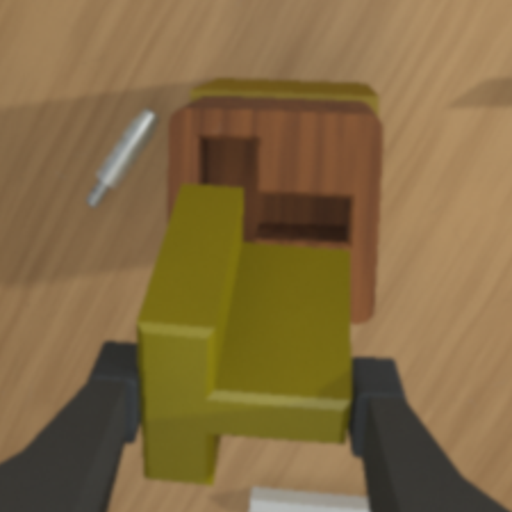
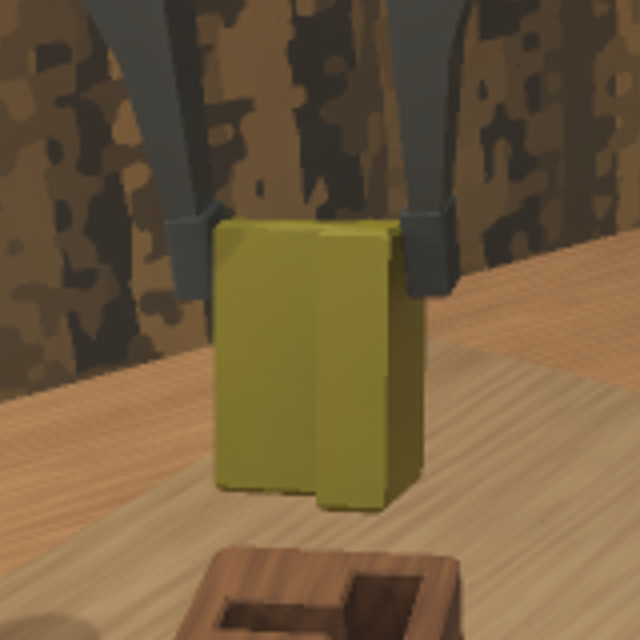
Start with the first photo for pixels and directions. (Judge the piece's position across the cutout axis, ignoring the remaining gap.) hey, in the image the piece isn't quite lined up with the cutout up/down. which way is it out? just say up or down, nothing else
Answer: down
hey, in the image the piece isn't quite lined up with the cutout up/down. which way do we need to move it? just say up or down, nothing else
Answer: up
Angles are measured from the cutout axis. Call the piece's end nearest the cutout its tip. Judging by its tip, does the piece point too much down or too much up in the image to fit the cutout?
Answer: up
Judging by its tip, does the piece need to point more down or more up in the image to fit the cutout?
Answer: down
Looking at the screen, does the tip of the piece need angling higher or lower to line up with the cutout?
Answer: Lower
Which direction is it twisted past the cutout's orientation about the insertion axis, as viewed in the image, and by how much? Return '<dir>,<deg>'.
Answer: clockwise,2
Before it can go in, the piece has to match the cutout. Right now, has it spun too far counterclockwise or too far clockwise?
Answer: clockwise
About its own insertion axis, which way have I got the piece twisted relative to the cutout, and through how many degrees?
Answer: Clockwise, through 2 degrees.
